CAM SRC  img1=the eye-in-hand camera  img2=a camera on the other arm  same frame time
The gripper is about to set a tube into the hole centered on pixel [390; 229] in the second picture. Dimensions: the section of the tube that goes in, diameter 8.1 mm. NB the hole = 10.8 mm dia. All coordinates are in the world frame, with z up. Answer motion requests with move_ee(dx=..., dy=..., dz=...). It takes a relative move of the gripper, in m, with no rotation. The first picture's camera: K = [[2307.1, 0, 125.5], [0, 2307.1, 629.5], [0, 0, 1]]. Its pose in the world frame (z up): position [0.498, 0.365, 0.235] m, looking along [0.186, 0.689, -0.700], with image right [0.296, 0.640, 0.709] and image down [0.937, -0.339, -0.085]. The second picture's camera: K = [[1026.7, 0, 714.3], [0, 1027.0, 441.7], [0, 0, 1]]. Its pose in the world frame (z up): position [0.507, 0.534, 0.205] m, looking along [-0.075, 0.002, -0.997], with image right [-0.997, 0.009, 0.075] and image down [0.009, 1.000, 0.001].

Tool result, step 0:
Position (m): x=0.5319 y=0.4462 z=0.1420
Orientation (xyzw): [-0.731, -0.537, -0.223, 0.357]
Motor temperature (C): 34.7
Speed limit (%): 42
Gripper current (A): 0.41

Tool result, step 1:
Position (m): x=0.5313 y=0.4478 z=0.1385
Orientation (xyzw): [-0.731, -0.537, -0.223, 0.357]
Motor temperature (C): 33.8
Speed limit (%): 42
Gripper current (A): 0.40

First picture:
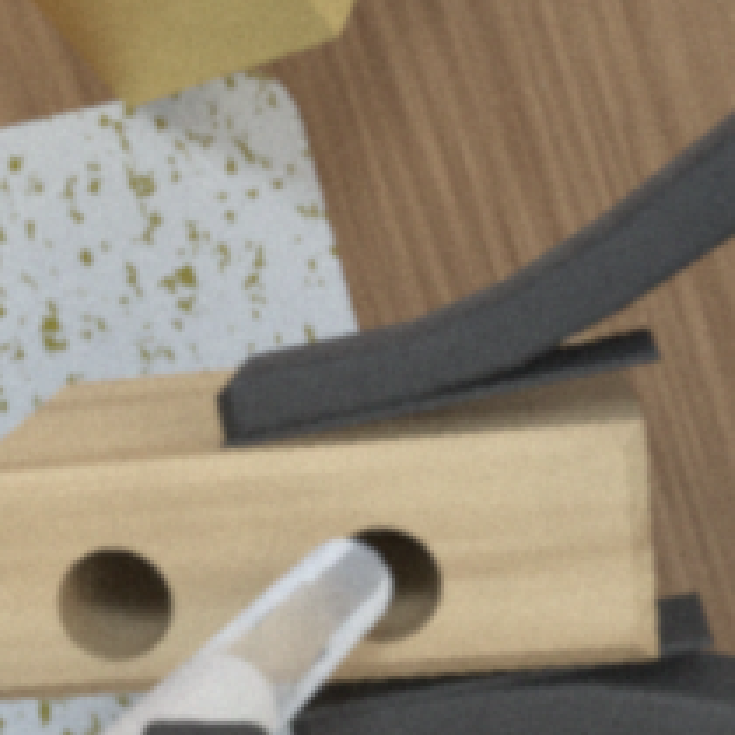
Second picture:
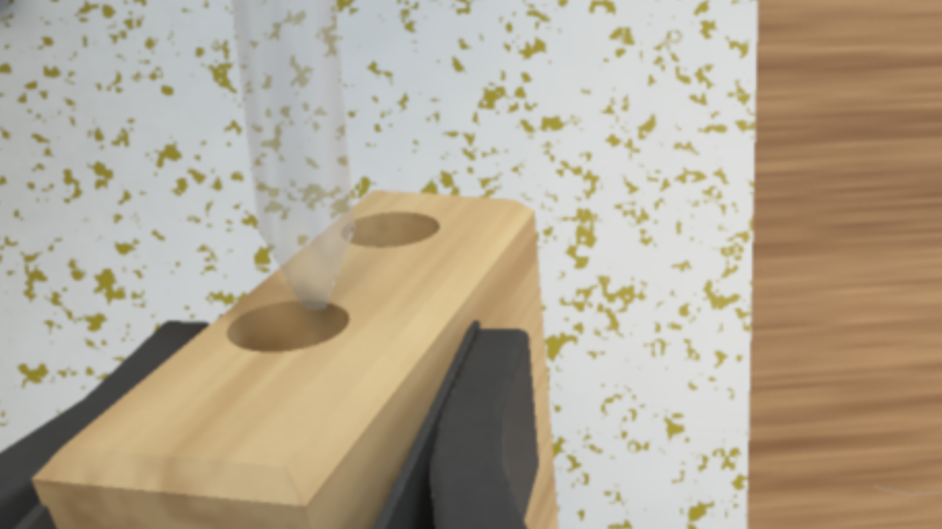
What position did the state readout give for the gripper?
x=0.5313 y=0.4478 z=0.1385
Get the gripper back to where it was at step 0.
move_ee(dx=0.0006, dy=-0.0016, dz=0.0035)
